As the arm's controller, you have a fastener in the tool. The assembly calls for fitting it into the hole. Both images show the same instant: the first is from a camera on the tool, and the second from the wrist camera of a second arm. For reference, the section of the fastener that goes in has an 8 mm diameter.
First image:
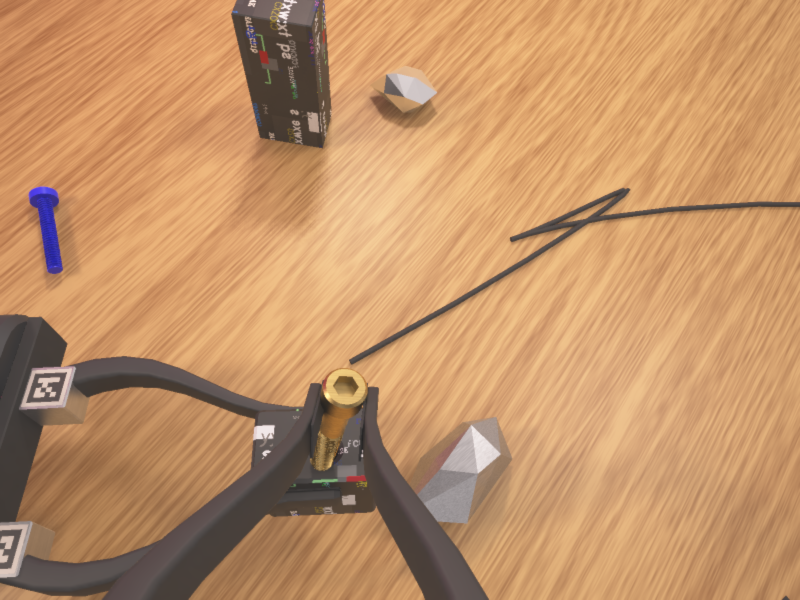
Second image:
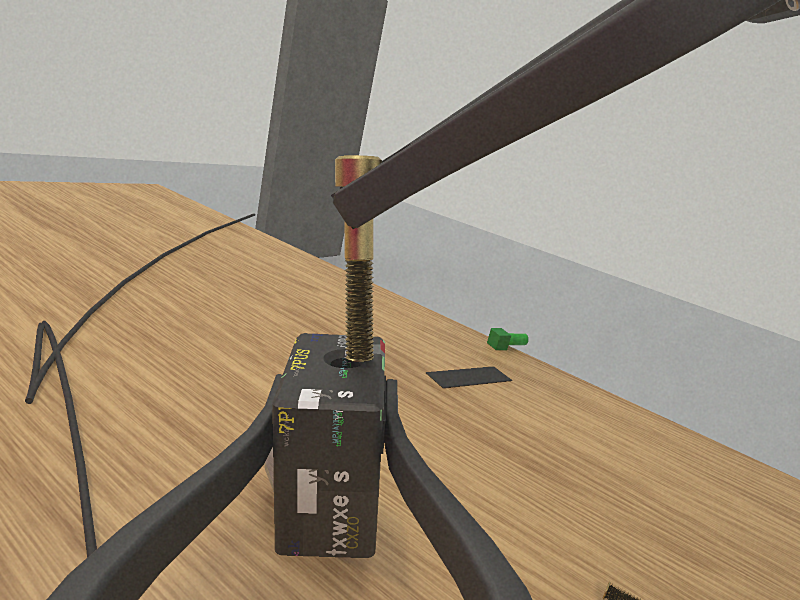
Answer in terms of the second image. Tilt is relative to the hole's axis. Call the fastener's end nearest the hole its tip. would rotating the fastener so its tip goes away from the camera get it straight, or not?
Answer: yes
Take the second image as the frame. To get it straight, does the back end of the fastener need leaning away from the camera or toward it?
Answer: Toward the camera
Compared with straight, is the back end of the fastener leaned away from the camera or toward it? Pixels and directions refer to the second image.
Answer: Away from the camera
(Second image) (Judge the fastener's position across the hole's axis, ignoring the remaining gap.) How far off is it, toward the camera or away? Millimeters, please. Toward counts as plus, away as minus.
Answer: +1.6 mm
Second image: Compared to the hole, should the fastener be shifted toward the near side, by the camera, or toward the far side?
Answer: Toward the far side, 1.6 mm.
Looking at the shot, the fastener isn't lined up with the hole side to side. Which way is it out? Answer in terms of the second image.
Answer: Right
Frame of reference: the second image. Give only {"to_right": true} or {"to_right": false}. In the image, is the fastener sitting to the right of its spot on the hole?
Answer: {"to_right": true}
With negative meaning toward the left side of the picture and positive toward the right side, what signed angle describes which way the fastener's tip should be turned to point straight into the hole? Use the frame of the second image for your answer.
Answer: -2°
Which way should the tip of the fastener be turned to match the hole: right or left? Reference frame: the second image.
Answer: Left
